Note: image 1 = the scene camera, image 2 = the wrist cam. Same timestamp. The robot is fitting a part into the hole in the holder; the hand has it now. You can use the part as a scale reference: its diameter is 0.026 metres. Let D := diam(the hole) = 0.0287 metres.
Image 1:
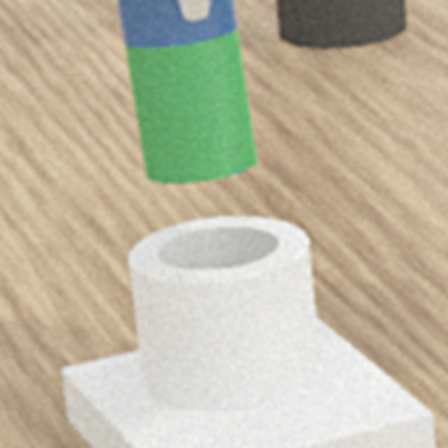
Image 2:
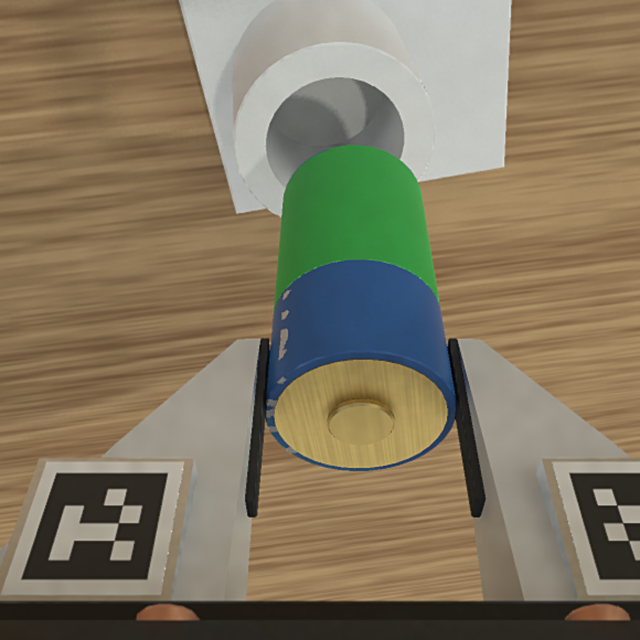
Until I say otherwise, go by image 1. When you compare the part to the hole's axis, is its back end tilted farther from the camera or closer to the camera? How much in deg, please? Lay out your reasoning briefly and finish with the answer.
Tip at (202, 170)
30 mm back along its center line: (182, 42)
If it were straight, that would be at (188, 44)
The difference has a component of 3.8 px farther from the camera
At about 1.27 px/mm, that's 3.8 / 1.27 = 3.0 mm
Its back end leans asin(3.0 / 30) = 6° that way, so its tip points closer to the camera
Final answer: 6° farther

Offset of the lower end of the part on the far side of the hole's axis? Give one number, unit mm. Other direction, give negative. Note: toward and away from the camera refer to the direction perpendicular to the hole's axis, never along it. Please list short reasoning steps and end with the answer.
Image 1: tip at (202, 170), hole at (218, 247)
Image 2: tip at (352, 206), hole at (335, 145)
Let g be the gap along the axis, d the offset away from image 1's camera, and s the offset to the right in image 1
s ≈ -1.7 mm
In image 1 it looks 18.2 mm out along the axis: 0.94 g + 0.35 d = 18.2
In image 2 it looks 0.5 mm across the axis (right is positive): -0.92 d + 0.39 s = 0.5
Solving: g = 19.8 mm, d = -1.3 mm
Final answer: -1.3

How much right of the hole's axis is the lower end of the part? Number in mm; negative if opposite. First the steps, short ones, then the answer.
Tip at (202, 170), hole at (218, 247)
Gap along the axis ≈ 19.9 mm
Pushed straight in, it lands at (211, 250)
Its miss has a component of 7.5 px left
Scale that way ≈ 4.32 px/mm
Offset = 7.5 / 4.32 = 1.7 mm
Final answer: -1.7

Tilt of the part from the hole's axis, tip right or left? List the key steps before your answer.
Tip at (202, 170)
30 mm back along its center line: (182, 42)
If it were straight, that would be at (188, 44)
The difference has a component of 6.0 px left
At about 4.44 px/mm, that's 6.0 / 4.44 = 1.4 mm
Its back end leans asin(1.4 / 30) = 3° that way, so its tip points right
Final answer: right
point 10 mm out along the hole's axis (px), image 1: (214, 207)
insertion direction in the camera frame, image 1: [0.06, 0.92, 0.40]
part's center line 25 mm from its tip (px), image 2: (355, 295)
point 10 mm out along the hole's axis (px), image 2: (341, 170)
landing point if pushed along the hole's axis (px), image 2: (339, 153)
